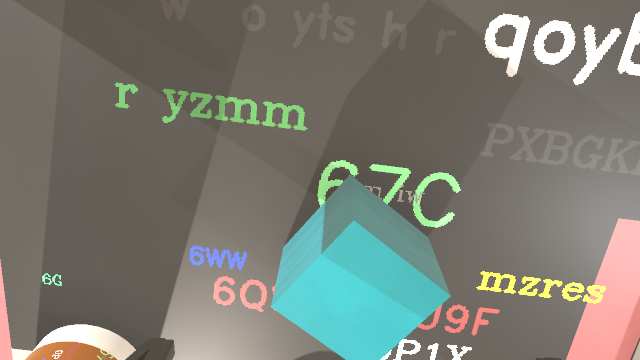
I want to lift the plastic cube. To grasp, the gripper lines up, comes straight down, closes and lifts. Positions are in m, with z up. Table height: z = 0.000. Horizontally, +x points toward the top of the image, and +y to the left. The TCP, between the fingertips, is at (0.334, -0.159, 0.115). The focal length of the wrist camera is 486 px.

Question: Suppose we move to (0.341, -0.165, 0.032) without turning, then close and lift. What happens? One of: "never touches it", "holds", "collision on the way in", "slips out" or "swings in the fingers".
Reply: slips out

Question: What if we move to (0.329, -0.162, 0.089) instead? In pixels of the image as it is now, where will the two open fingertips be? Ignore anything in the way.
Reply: (206, 309) and (510, 324)
